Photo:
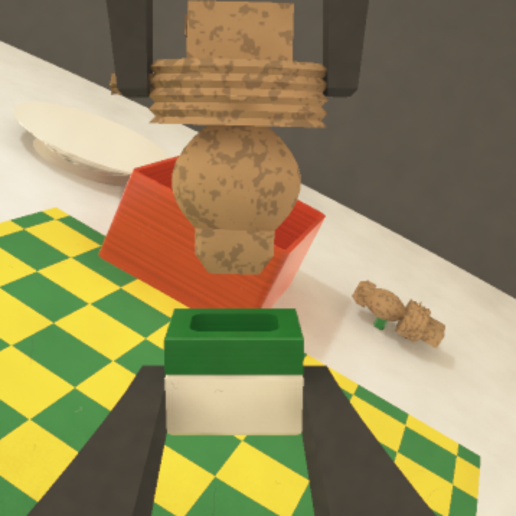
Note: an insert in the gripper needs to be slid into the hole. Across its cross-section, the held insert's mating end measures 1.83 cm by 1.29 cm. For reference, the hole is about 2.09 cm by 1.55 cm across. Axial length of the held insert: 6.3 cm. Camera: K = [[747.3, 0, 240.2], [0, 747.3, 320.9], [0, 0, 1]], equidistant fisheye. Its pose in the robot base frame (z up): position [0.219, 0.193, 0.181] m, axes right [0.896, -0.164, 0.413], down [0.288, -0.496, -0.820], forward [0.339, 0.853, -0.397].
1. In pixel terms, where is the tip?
(234, 270)
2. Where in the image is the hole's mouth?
(234, 322)
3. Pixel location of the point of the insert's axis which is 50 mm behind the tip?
(239, 59)
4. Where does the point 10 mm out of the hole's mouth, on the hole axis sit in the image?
(234, 281)
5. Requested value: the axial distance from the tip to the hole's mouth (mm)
12 mm
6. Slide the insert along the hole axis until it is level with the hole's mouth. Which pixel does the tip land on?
(234, 316)
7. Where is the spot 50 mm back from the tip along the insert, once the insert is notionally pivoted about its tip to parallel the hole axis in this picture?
(233, 59)
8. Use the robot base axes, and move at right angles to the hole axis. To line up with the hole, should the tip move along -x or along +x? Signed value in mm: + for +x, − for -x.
-1
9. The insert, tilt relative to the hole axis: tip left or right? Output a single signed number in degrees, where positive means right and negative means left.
-1
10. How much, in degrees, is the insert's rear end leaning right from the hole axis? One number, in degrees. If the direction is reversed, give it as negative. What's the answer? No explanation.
1
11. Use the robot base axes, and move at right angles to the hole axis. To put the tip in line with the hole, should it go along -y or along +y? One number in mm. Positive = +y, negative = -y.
-5
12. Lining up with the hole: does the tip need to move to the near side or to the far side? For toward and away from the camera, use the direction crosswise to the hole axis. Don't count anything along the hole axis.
Near side
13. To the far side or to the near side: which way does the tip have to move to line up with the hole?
Near side
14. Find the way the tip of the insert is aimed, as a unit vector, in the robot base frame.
[0.35, -0.23, -0.91]
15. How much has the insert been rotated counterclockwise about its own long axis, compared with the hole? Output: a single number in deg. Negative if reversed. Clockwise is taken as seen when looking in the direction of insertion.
0
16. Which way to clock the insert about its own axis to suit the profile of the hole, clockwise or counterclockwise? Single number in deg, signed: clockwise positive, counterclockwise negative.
0
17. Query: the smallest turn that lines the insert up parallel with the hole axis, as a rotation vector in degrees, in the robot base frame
[0, -1, 0]
